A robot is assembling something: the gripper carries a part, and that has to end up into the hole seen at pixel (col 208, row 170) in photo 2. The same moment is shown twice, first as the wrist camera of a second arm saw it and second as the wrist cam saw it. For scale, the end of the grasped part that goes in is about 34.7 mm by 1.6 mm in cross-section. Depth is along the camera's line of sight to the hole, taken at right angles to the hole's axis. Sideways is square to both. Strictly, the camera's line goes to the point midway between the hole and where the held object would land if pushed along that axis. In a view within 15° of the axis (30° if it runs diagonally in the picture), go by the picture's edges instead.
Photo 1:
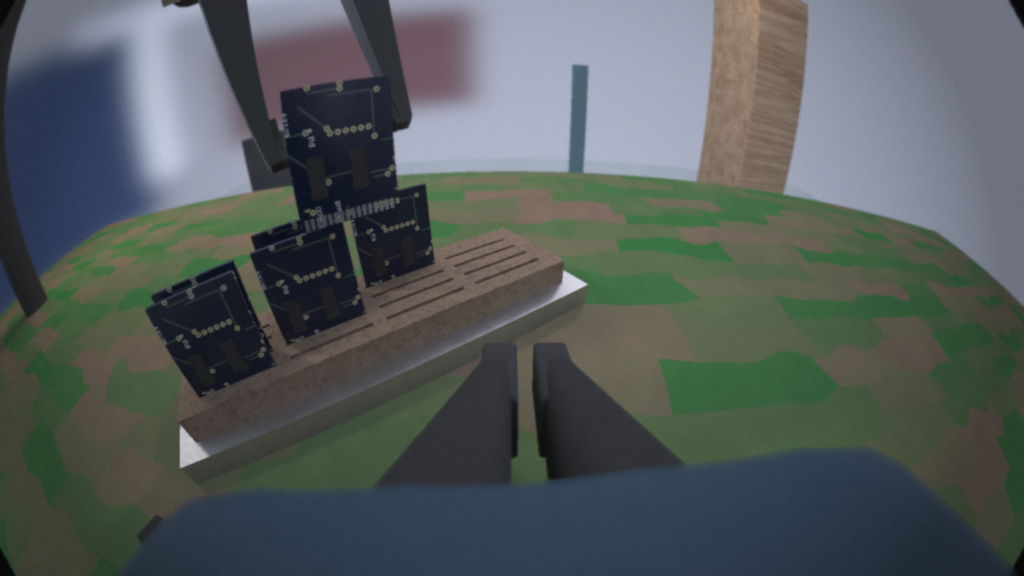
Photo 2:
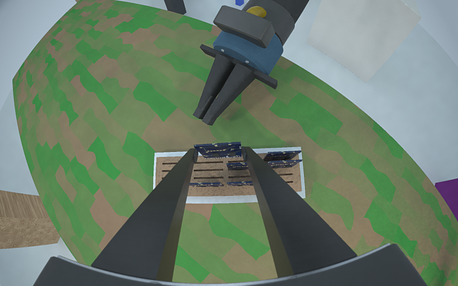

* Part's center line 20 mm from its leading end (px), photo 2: x=221, y=152
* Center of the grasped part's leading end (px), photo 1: x=352, y=219
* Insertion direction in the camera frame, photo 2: [0.07, 0.26, 0.96]
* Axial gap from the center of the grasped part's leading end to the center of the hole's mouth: 41 mm
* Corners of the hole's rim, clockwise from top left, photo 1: x=377, y=306, x=452, y=277, x=454, y=279, x=379, y=308
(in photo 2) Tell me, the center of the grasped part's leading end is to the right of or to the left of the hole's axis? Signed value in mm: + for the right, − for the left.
+21
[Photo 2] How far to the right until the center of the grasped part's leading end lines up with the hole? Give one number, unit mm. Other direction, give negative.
-21
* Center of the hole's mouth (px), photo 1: x=417, y=292
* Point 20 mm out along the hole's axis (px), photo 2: x=205, y=167
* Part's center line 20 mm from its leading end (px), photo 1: x=343, y=160
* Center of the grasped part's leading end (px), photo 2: x=223, y=157
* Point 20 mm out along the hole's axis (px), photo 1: x=410, y=249
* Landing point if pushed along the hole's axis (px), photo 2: x=226, y=164
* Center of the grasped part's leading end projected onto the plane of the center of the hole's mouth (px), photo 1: x=375, y=317
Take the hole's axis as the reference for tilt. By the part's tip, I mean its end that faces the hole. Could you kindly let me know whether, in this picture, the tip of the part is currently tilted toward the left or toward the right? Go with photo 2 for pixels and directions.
The tip is tilted toward the right.
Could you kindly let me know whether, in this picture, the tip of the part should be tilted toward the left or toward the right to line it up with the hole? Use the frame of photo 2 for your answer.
The tip should be tilted toward the left.
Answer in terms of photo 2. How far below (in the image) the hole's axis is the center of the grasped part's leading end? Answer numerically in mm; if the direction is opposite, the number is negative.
-7
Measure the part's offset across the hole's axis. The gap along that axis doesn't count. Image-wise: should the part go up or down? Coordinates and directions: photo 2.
Down
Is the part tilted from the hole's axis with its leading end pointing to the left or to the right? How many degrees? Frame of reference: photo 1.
Left, 1.8°
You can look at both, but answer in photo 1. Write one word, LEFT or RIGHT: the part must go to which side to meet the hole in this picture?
RIGHT
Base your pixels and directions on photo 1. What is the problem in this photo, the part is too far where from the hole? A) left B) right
A
